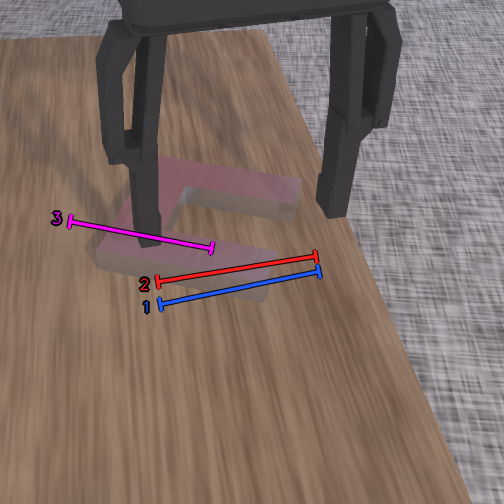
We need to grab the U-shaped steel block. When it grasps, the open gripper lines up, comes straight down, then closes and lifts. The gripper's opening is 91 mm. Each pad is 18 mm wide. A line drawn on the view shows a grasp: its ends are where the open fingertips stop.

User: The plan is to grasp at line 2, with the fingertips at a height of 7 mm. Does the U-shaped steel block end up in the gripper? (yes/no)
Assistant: no
